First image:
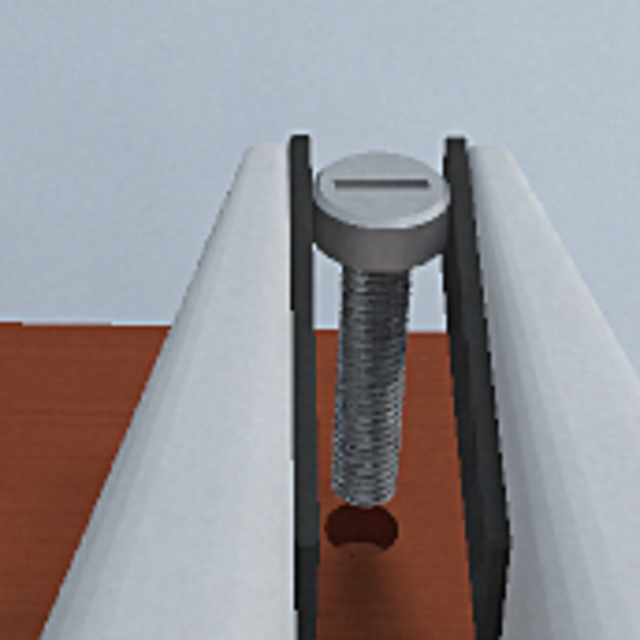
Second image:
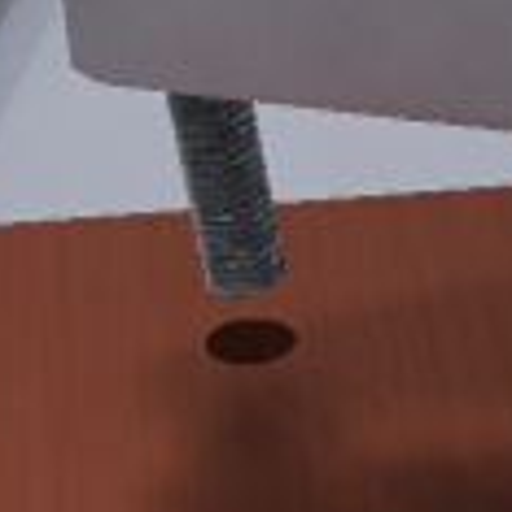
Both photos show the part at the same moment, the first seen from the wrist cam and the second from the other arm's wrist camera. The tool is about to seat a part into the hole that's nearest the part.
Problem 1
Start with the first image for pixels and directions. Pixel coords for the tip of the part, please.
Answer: (363, 486)

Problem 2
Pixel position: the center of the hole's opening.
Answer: (361, 528)

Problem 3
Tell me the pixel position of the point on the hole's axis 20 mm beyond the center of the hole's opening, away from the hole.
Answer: (371, 329)

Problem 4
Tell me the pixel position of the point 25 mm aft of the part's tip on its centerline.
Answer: (380, 201)

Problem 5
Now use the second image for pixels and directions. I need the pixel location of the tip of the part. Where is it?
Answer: (246, 277)

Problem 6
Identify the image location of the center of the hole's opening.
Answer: (250, 341)

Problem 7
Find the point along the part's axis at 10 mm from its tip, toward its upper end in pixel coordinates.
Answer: (215, 128)

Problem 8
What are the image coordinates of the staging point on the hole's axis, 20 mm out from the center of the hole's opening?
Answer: (225, 40)

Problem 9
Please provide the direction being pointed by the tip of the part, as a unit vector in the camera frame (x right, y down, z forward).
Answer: [0.11, 0.80, 0.59]

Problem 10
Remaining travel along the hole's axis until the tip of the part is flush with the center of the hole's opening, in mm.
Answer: 4.5 mm

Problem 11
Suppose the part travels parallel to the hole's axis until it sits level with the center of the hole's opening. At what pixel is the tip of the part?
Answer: (251, 341)

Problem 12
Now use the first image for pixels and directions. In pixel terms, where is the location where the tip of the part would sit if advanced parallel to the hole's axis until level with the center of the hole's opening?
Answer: (361, 529)

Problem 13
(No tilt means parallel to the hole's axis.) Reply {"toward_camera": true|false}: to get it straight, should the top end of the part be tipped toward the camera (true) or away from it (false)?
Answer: {"toward_camera": true}

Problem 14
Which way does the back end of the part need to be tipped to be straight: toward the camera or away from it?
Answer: The back end needs to be tipped toward the camera.

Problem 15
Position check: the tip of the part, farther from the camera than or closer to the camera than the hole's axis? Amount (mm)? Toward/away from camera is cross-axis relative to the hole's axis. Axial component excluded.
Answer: Closer, 0.1 mm
